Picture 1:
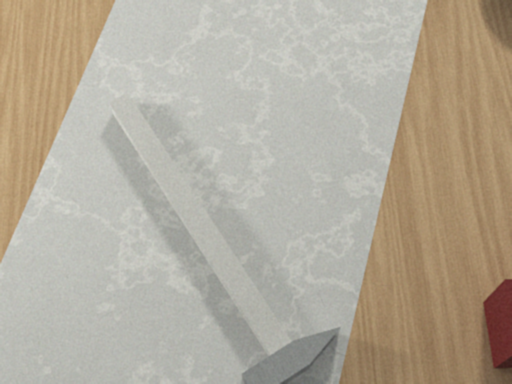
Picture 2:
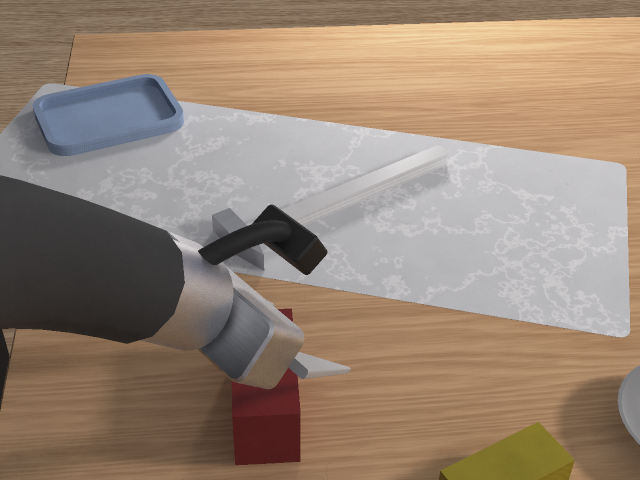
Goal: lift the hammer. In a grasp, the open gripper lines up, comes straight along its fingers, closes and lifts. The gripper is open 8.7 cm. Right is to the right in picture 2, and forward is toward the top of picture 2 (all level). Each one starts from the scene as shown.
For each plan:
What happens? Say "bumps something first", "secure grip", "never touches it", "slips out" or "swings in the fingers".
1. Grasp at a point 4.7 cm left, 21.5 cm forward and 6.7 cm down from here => secure grip
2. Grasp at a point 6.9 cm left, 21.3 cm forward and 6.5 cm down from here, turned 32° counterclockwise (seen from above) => secure grip
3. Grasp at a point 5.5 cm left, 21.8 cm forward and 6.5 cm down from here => secure grip
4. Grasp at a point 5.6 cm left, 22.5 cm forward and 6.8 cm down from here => secure grip
